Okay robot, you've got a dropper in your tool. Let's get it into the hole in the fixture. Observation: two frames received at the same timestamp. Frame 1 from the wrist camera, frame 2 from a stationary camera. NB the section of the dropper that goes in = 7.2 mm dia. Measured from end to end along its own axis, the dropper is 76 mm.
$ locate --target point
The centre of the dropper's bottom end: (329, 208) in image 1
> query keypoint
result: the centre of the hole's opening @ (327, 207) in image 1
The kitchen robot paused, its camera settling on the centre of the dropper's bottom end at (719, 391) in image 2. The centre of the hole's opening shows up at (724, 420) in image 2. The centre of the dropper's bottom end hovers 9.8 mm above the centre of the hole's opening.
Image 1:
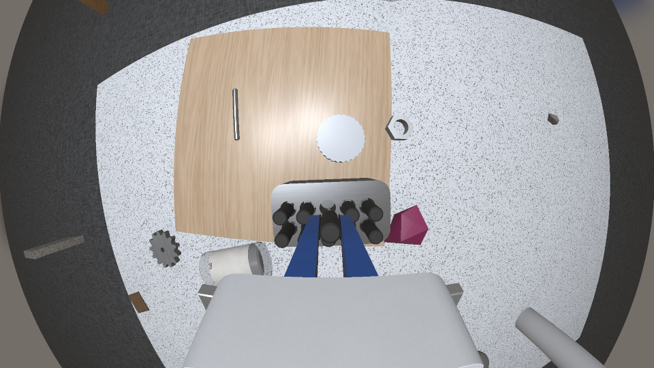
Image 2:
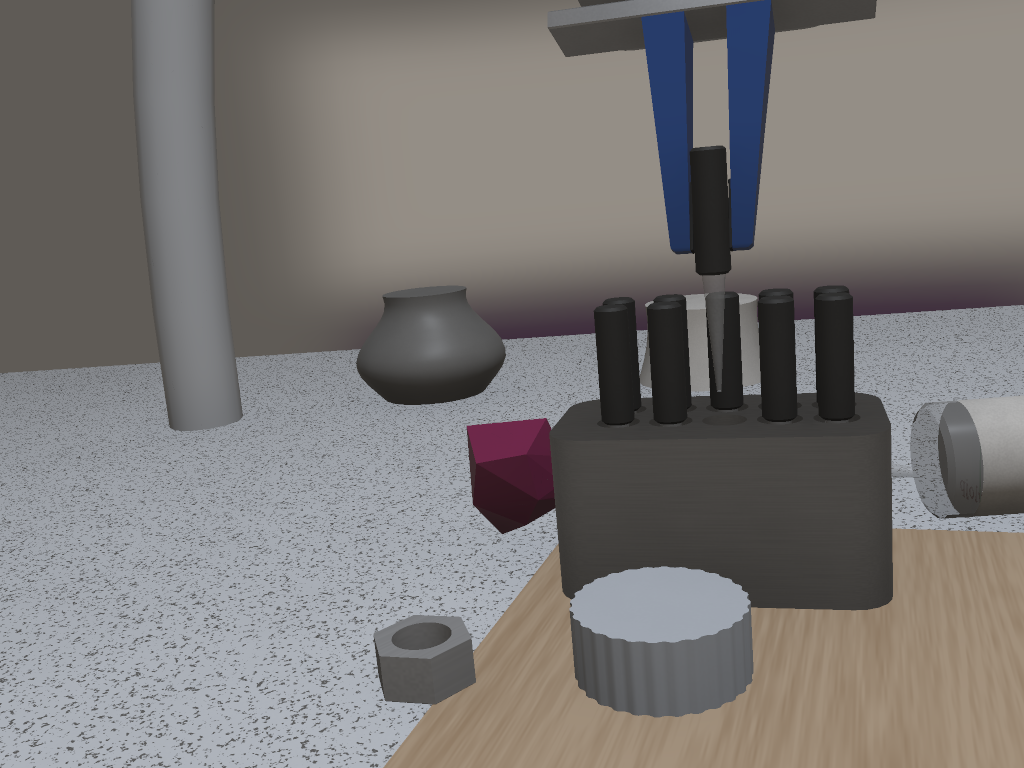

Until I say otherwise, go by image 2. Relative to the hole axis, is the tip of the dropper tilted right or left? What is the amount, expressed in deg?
0.0 deg

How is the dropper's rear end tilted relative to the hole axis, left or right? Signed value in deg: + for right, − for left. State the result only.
0.0

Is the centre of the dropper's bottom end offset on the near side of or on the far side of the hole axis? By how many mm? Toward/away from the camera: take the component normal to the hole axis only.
near side, 1.0 mm

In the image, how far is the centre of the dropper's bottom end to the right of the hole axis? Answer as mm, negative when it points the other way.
-1.2

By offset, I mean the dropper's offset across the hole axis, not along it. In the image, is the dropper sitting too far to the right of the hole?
No
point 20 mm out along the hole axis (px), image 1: (327, 212)
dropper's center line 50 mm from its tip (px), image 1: (329, 222)
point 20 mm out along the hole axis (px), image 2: (721, 359)
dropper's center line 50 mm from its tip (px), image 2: (711, 233)
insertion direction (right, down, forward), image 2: [0.09, 0.98, 0.20]
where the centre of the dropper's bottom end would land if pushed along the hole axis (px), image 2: (720, 420)
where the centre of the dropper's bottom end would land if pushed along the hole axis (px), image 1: (328, 206)

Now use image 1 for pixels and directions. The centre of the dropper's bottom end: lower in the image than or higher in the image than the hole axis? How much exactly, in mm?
higher, 1.1 mm

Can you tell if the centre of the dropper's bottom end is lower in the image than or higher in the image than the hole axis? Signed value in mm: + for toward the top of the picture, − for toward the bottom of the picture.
1.1

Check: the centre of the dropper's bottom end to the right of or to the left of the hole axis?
right

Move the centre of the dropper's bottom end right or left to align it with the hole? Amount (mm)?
left, 1.1 mm
